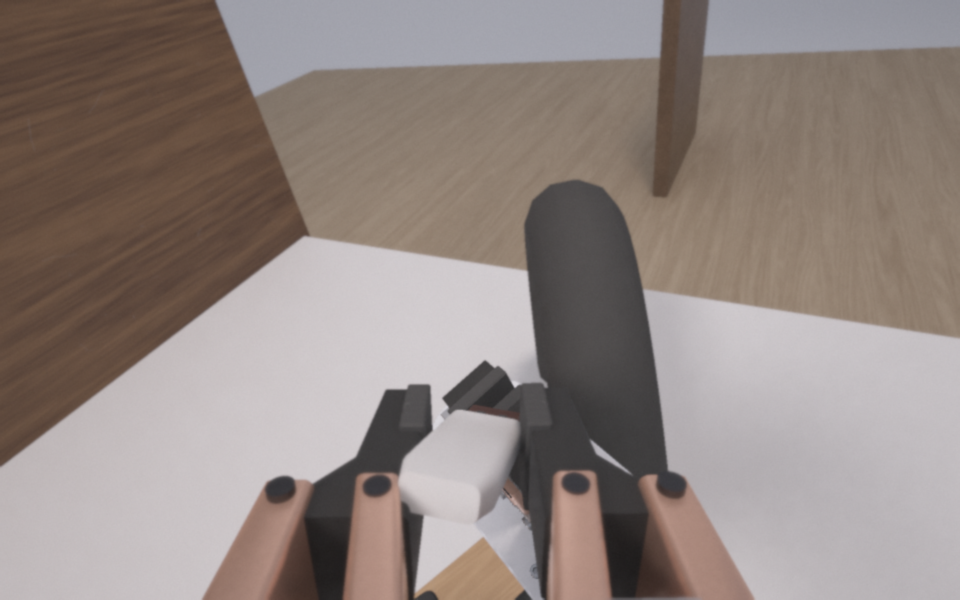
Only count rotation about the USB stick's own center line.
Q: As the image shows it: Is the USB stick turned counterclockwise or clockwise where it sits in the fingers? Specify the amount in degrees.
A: 7 degrees clockwise
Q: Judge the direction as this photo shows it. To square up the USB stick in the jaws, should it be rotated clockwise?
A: No
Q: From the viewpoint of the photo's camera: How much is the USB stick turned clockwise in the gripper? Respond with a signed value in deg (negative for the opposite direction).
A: 7
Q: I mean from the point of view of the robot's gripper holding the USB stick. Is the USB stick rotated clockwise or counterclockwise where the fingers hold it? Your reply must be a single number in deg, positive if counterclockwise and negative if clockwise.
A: -7
